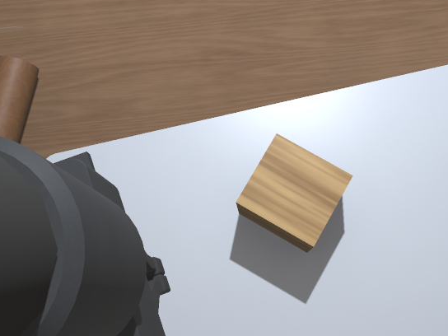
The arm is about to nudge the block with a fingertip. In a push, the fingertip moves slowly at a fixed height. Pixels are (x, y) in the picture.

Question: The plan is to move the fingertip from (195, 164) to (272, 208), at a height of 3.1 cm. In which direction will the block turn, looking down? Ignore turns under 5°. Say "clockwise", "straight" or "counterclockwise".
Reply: counterclockwise
